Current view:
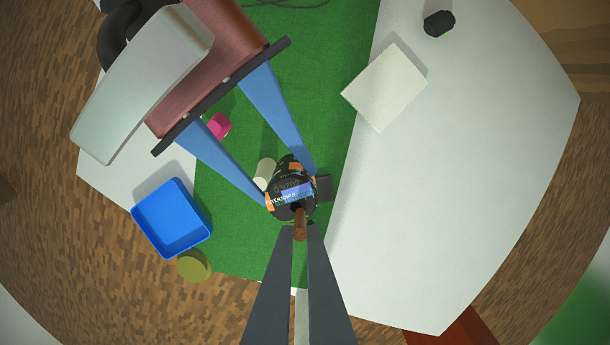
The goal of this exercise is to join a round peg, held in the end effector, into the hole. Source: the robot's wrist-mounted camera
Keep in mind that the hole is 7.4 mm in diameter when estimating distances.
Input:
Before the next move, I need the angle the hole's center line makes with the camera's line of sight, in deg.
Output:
23
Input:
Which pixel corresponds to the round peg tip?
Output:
(300, 212)
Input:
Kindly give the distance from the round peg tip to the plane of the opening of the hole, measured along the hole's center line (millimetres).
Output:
1.0
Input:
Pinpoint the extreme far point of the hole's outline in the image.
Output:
(295, 212)
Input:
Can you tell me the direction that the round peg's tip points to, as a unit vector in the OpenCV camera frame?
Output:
[-0.01, -0.02, 1.00]
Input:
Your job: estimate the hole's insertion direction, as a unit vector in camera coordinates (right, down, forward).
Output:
[-0.01, -0.26, 0.96]
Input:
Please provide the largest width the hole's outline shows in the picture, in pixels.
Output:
11
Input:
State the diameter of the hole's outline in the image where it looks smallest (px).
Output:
10
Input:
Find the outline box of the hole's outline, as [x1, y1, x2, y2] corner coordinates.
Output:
[290, 202, 301, 212]
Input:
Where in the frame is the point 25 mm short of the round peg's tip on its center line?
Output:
(300, 220)
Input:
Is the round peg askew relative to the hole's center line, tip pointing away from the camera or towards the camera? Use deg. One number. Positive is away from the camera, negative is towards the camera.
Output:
+14
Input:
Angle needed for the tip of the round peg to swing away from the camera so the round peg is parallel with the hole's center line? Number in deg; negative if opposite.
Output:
-14
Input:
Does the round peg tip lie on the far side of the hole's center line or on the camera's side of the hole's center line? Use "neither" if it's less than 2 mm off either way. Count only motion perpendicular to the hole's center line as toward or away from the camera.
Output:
far side
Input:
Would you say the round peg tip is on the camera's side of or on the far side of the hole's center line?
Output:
far side
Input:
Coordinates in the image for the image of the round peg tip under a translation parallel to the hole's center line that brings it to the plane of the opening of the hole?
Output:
(300, 212)
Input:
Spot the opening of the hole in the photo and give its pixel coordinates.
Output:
(295, 207)
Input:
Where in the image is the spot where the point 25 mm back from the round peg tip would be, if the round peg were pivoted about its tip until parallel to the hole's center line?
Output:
(300, 230)
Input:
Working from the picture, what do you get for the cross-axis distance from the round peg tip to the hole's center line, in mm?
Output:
4.8
